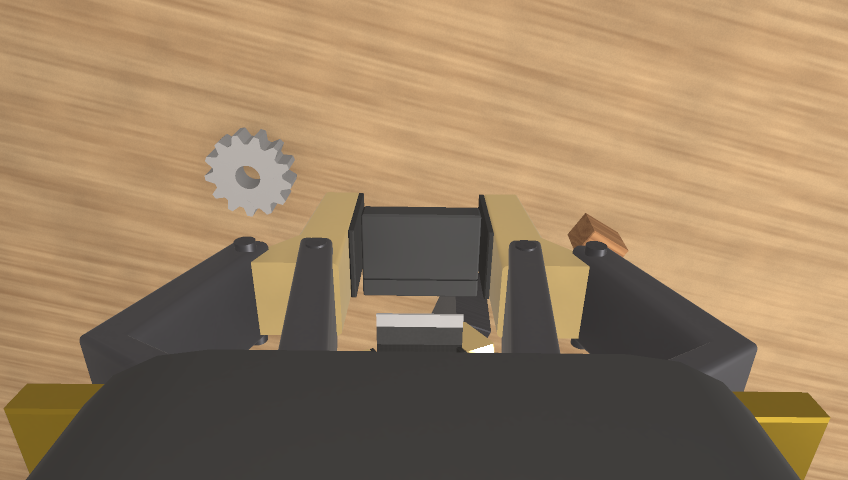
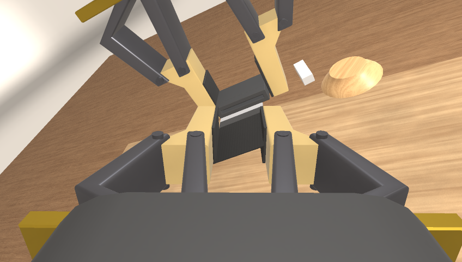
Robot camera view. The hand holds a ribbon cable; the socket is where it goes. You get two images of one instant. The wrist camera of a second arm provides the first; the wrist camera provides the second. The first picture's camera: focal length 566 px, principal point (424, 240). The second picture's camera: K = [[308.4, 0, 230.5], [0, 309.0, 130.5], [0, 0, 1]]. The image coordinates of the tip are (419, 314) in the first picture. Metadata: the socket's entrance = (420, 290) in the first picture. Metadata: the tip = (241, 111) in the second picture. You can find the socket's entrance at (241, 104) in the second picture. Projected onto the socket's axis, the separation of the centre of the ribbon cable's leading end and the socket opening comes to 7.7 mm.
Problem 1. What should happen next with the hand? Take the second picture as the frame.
It's lined up and straight, so slide it straight in.
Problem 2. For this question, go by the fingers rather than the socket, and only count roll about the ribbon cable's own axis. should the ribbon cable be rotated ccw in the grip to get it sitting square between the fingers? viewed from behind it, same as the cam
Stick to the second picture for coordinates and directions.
no
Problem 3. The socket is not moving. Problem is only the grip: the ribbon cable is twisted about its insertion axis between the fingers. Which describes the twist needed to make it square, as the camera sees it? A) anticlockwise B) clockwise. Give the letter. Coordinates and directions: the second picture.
B
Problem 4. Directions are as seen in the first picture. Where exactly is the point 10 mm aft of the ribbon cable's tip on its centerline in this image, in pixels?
(419, 343)
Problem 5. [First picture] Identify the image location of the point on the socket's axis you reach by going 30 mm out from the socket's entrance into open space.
(419, 378)
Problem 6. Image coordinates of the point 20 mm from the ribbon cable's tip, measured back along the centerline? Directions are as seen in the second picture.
(239, 131)
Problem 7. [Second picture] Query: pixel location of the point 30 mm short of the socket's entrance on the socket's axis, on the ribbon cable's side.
(239, 133)
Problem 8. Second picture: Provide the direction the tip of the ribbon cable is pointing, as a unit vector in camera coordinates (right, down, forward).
[0.07, -0.55, 0.83]
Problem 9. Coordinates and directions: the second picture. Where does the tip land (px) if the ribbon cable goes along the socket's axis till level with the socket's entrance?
(241, 104)
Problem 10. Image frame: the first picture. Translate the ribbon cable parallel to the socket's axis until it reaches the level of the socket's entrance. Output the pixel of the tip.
(420, 290)
